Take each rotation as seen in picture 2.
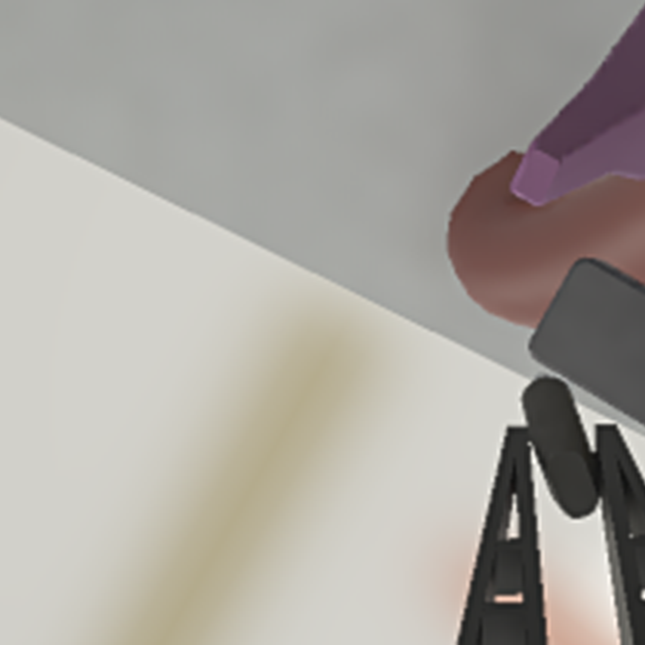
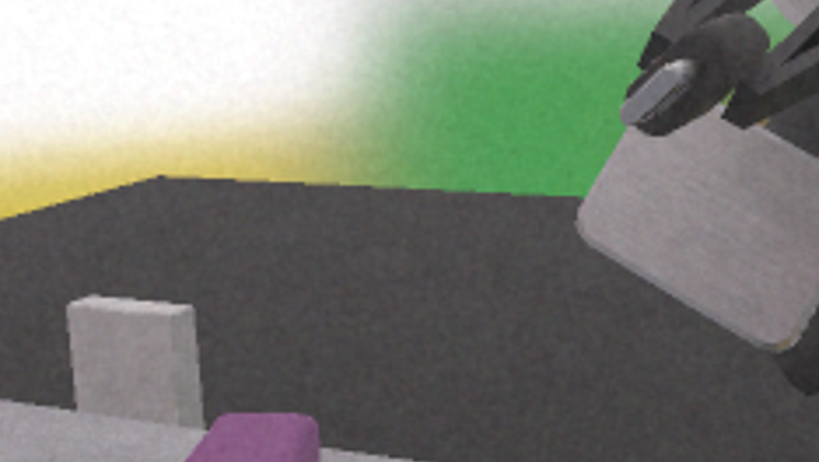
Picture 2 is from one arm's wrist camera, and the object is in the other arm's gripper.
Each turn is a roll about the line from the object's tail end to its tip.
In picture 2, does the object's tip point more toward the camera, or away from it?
Toward
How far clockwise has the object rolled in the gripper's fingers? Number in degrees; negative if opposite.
18.7
